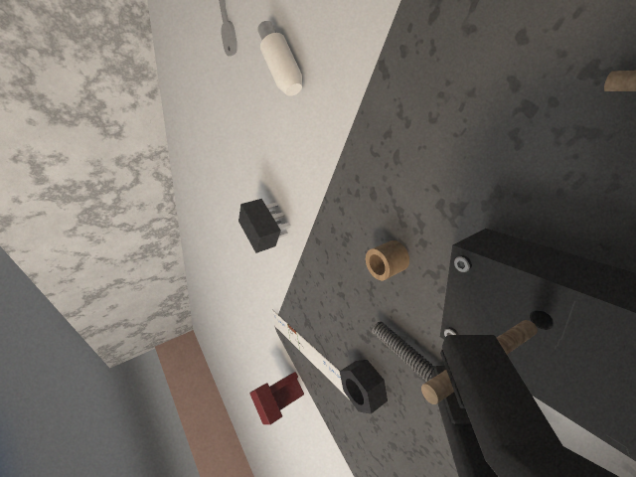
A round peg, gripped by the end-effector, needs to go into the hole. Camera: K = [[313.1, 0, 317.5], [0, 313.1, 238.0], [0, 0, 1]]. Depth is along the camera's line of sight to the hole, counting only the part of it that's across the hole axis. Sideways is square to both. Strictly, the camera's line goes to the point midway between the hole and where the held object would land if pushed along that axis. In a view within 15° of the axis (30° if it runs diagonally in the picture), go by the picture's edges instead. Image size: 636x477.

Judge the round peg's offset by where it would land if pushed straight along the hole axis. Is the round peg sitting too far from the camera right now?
Yes

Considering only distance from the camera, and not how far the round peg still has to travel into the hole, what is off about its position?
It is too far from the camera

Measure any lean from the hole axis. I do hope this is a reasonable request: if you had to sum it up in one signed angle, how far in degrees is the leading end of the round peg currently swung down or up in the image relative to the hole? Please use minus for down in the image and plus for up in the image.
-4.6°
